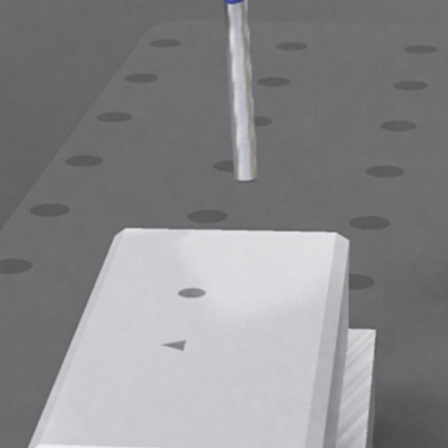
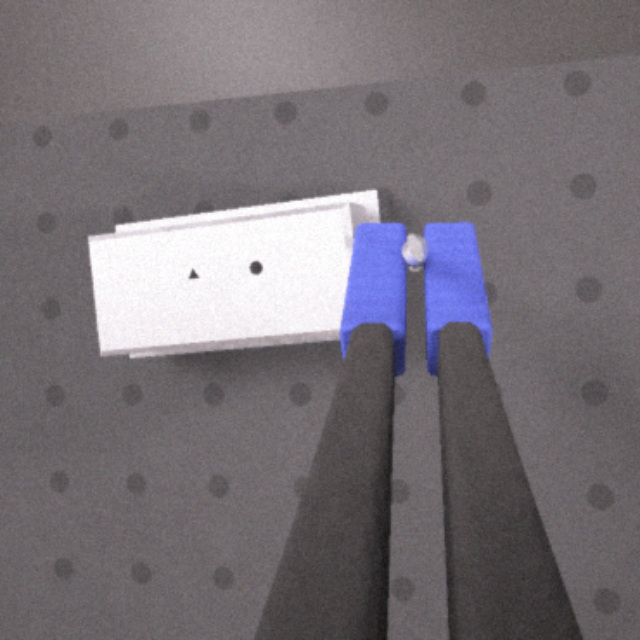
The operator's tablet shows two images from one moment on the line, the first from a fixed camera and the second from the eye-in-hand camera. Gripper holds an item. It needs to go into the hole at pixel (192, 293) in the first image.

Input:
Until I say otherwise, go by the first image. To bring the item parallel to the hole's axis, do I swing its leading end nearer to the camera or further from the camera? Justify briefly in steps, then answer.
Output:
If it were straight, the item would be seen about 71° from end-on
It's seen about 82° from end-on
Its tail end leans 82 - 71 = 11° further from the camera, so its leading end points nearer to the camera
Final answer: Further
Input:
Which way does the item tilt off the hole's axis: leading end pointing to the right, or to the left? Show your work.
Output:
Leading end at (246, 180)
20 mm back along its center line: (237, 40)
If it were straight, that would be at (245, 44)
The difference has a component of 7.4 px to the left
At about 7.16 px/mm, that's 7.4 / 7.16 = 1.0 mm
Its tail end leans asin(1.0 / 20) = 3° that way, so its leading end points to the right
Final answer: Right
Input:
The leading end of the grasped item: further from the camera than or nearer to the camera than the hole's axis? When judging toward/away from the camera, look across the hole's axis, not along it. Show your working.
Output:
The first image: leading end at (246, 180), hole at (192, 293)
The second image: leading end at (415, 264), hole at (256, 267)
Let g be the gap along the axis, d the offset away from the first image's camera, and s the offset to the right in the first image
s ≈ 7.5 mm
In the first image it looks 15.9 mm out along the axis: 0.93 g + 0.37 d - 0.01 s = 15.9
In the second image it looks -34.9 mm out along the axis: 0.46 g - 0.88 d - 0.08 s = -34.9
Solving: g = 1.4 mm, d = 39.7 mm
Final answer: Further
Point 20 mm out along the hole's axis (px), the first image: (189, 142)
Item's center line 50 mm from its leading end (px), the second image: (415, 252)
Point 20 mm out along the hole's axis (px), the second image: (210, 274)
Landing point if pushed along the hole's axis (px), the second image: (416, 264)
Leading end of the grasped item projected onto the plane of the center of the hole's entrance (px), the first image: (246, 190)
